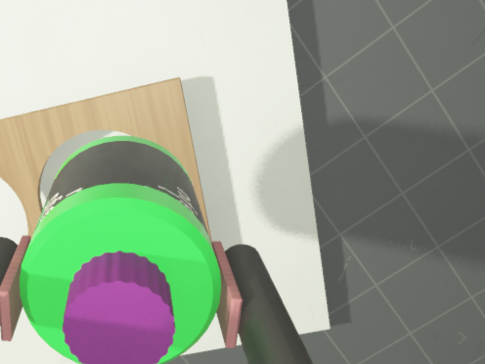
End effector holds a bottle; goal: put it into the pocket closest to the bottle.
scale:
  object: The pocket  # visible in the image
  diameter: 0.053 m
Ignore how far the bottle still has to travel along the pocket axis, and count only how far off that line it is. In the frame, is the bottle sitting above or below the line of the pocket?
Above
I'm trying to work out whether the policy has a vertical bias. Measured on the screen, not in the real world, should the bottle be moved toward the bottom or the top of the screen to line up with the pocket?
Bottom
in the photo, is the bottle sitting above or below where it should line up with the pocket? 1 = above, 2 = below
1
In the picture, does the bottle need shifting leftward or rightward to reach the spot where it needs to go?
It needs shifting leftward.
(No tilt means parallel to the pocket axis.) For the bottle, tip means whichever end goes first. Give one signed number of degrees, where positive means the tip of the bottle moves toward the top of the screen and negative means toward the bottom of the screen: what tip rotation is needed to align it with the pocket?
-6
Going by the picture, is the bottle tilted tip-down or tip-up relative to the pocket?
tip-up
